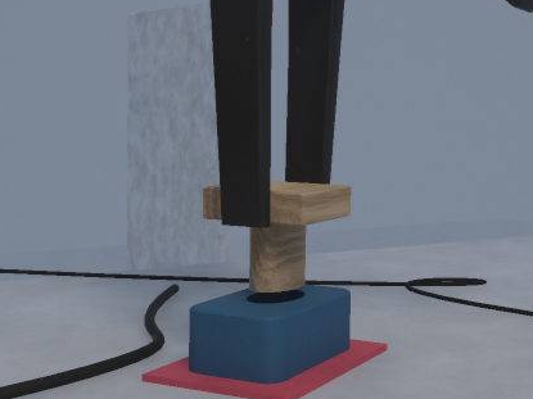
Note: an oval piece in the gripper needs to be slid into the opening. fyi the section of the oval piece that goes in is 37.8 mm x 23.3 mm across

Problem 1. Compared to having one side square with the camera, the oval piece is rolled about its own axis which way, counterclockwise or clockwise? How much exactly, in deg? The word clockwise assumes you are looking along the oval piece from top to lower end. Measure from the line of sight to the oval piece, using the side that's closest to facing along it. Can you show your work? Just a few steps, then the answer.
Across its lower end, its midline runs from (257, 283) to (298, 288)
Square to the camera, that would run from (253, 285) to (300, 286)
So it's rolled about 29° clockwise
Final answer: 29° clockwise

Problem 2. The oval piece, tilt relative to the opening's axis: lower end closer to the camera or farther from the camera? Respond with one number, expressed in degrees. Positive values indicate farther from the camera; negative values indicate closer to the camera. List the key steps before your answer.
If it were straight, the oval piece would be seen about 79° from end-on
It's seen about 80° from end-on
Its top leans 80 - 79 = 1° farther from the camera, so its lower end points closer to the camera
Final answer: -1
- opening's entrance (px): (276, 296)
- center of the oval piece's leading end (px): (277, 285)
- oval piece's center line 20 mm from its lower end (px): (278, 245)
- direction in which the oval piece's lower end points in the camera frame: [-0.02, 1.00, 0.07]
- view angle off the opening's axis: 79°
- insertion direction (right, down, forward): [-0.02, 1.00, 0.07]
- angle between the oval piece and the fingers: 0°

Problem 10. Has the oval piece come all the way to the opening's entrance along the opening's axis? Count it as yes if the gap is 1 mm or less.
no
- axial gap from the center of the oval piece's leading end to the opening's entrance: 4.8 mm
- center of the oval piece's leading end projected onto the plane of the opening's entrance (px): (277, 295)
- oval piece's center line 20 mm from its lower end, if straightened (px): (278, 245)
